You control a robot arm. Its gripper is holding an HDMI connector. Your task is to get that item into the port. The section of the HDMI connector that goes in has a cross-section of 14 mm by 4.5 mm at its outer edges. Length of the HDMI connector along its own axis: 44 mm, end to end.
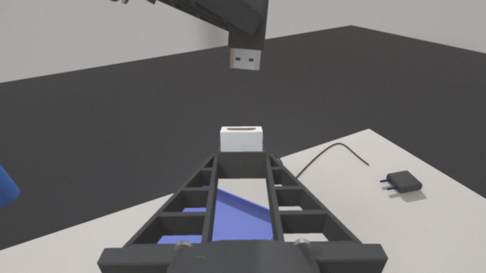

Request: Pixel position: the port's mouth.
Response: [241, 129]
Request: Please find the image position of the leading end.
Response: [244, 68]
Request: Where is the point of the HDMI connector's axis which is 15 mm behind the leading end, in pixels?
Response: [246, 34]
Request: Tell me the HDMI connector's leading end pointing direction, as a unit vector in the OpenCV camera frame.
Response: [-0.08, 0.95, 0.29]
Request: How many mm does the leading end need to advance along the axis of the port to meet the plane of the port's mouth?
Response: 29.4 mm
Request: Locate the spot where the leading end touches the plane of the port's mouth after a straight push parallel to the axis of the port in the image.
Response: [244, 129]
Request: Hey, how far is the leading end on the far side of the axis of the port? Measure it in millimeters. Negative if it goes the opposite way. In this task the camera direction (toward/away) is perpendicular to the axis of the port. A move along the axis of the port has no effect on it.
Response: 0.0
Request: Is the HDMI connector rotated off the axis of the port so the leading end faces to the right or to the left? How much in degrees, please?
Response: Left, 5 deg
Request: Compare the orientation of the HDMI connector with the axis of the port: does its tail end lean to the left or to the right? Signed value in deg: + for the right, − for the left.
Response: +5
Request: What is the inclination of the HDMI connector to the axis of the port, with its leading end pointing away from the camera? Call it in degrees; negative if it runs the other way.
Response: +1
